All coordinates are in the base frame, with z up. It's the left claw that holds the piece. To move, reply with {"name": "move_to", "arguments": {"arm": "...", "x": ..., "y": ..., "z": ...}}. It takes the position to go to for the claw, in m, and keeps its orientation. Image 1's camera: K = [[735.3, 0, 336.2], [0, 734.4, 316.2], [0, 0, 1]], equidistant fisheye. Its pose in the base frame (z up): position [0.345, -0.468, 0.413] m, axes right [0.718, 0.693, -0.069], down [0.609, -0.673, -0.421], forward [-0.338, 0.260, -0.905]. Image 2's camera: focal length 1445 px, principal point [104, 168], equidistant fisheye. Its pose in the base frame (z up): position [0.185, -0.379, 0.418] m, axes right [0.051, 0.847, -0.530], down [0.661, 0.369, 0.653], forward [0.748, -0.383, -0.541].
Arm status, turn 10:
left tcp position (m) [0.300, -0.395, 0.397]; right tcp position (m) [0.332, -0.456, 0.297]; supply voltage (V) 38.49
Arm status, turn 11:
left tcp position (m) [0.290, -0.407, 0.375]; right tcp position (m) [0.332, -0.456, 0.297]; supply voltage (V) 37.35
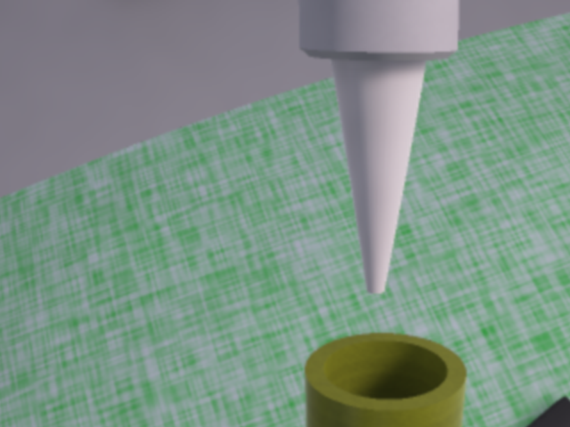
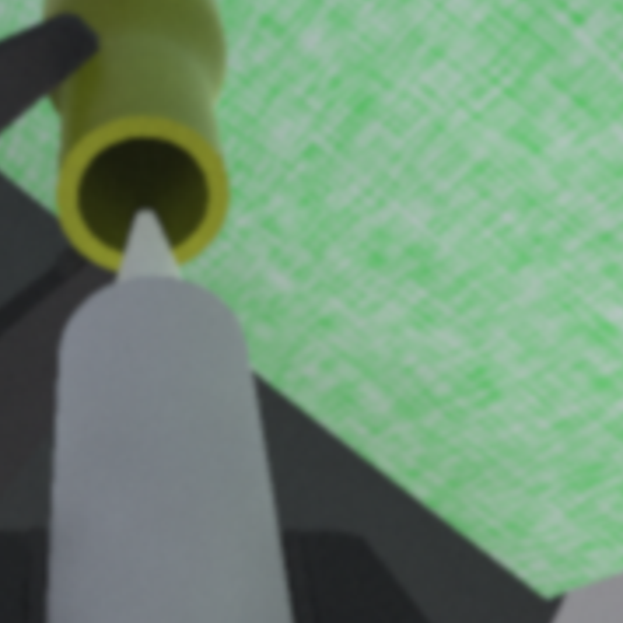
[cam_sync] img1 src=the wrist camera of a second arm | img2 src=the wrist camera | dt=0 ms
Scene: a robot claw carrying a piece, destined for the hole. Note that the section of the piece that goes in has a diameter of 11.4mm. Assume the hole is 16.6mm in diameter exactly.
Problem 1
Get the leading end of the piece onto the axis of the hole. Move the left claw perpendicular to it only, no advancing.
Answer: {"name": "move_to", "arguments": {"arm": "left", "x": 0.292, "y": -0.407, "z": 0.376}}
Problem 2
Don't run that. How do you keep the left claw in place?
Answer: {"name": "move_to", "arguments": {"arm": "left", "x": 0.290, "y": -0.407, "z": 0.375}}
